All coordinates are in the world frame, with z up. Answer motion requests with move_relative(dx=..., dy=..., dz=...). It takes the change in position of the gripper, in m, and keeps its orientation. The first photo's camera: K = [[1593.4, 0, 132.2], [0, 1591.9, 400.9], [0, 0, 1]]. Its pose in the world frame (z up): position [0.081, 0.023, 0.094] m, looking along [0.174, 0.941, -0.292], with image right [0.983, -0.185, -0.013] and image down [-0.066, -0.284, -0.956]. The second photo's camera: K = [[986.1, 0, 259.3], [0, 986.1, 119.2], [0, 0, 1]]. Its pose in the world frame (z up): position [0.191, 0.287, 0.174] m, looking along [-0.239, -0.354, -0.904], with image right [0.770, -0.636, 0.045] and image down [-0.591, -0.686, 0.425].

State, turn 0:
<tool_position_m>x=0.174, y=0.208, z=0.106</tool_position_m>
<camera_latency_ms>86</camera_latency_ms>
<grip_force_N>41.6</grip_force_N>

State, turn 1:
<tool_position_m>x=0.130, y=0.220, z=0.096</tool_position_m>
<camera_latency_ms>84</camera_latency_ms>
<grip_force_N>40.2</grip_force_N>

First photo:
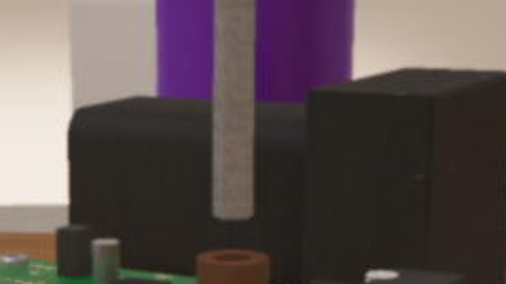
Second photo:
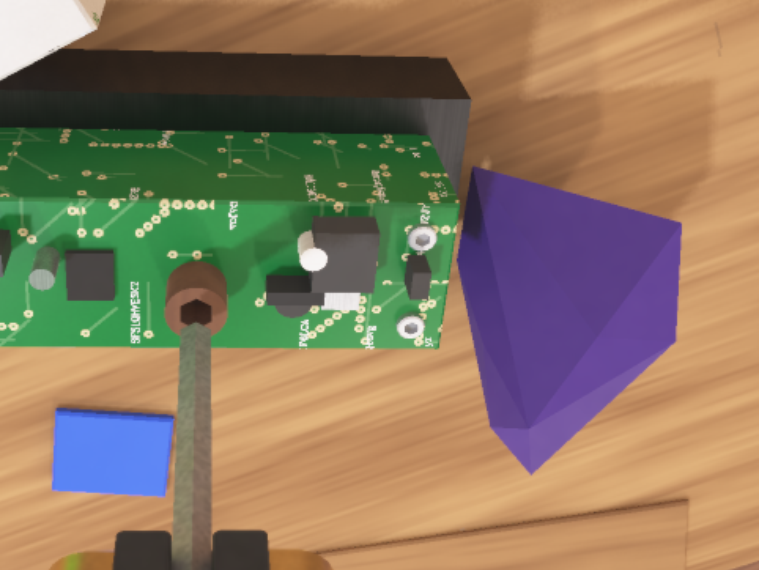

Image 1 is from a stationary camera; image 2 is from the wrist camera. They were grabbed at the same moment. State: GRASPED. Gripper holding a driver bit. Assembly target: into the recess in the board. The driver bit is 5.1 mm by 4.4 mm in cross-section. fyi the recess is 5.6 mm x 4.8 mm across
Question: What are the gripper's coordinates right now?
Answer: x=0.130, y=0.220, z=0.096
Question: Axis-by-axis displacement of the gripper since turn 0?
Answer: x=-0.044, y=0.012, z=-0.010
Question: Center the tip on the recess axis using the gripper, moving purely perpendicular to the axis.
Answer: move_relative(dx=0.000, dy=0.000, dz=0.000)
